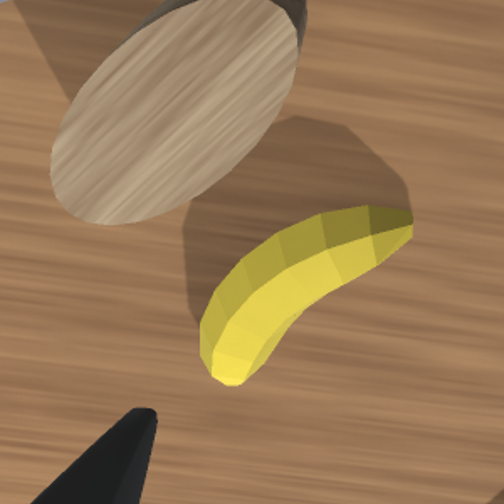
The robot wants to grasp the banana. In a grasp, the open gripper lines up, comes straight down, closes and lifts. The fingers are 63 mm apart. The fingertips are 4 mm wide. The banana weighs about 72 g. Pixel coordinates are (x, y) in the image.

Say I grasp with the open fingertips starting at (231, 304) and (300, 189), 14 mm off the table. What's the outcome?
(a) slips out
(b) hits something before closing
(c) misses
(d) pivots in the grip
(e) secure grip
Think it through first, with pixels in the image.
Way in: a finger hits the banana at (227, 327).
Answer: b
